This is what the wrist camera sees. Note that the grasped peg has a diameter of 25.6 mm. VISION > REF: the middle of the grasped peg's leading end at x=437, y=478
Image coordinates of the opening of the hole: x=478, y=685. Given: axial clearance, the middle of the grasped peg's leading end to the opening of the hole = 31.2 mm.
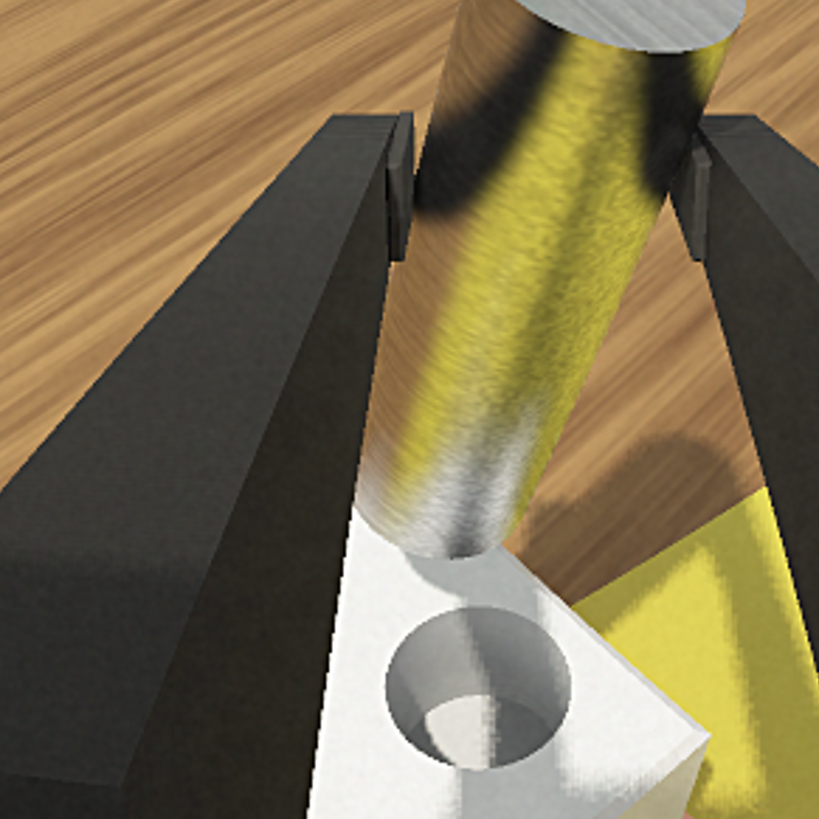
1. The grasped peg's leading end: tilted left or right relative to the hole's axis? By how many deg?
left, 13°
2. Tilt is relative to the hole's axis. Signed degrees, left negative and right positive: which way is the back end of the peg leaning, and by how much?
+13°
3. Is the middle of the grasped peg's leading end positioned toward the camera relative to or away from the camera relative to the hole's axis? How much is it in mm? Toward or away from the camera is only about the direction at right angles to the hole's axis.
away, 16.9 mm
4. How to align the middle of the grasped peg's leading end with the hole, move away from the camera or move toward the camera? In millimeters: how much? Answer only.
toward, 16.9 mm
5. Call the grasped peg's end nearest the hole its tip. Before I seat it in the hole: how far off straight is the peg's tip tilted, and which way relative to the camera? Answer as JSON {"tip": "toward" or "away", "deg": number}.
{"tip": "away", "deg": 2}
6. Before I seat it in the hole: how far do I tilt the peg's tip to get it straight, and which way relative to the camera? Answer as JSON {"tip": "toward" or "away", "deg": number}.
{"tip": "toward", "deg": 2}
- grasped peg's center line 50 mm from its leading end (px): x=524, y=227
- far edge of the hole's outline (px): x=473, y=606
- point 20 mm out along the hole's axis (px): x=475, y=623
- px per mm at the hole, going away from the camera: 5.9
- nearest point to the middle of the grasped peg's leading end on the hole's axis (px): x=474, y=582
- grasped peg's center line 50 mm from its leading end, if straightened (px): x=420, y=212
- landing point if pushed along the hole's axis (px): x=445, y=590
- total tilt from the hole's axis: 13°
